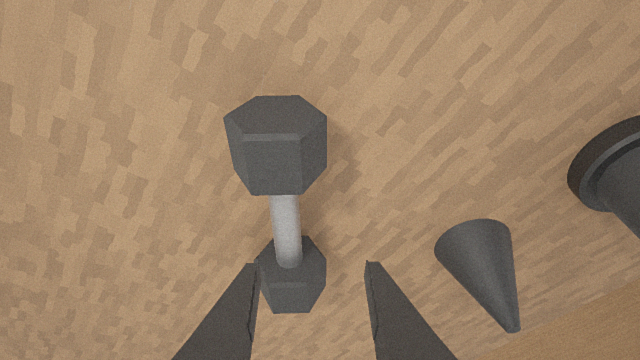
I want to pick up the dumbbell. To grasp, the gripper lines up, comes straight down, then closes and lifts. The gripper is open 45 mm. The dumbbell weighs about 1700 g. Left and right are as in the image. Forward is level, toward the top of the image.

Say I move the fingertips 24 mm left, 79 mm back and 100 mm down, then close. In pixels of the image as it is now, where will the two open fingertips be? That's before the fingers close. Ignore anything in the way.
(256, 227) and (311, 226)

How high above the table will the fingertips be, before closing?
37 mm

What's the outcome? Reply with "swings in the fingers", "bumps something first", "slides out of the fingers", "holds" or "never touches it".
slides out of the fingers

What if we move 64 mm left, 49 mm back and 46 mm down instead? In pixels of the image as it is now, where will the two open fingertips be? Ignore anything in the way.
(175, 258) and (248, 257)
